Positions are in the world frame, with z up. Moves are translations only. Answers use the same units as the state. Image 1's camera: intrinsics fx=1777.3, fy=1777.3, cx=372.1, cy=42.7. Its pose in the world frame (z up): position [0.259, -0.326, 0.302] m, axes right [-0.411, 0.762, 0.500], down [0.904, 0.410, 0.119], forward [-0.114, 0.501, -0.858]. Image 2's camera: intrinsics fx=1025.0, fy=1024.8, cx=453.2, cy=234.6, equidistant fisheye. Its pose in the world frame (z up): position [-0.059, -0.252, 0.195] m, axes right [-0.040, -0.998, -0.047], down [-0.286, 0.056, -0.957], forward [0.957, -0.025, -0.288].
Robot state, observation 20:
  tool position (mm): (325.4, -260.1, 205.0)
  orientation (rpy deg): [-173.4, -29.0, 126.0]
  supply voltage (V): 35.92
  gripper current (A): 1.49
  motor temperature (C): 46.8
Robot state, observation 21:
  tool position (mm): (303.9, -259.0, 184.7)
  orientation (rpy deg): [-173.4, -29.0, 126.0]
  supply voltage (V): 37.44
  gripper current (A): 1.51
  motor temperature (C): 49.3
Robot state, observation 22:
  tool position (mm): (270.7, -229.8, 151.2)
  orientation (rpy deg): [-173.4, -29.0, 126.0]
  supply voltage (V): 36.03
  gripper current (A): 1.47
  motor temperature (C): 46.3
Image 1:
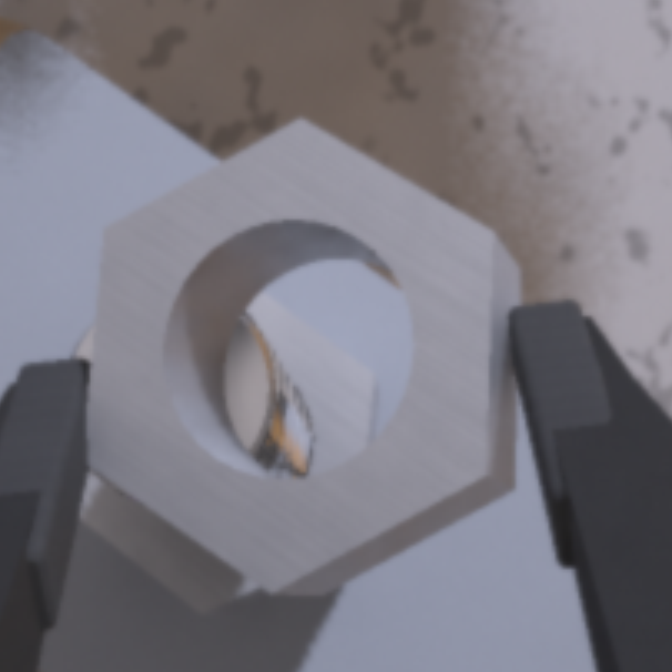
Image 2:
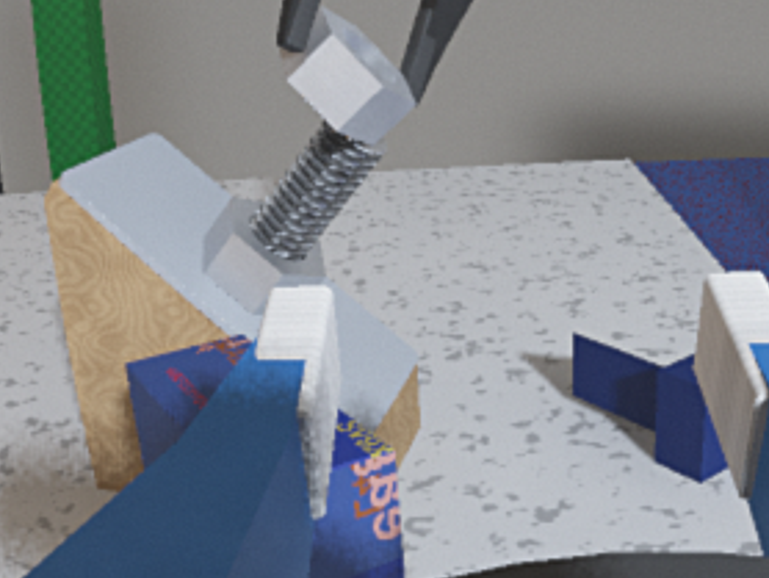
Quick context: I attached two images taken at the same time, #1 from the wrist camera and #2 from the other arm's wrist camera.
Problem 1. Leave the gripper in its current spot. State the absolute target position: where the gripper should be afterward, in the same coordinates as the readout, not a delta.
(270.7, -229.8, 151.2)
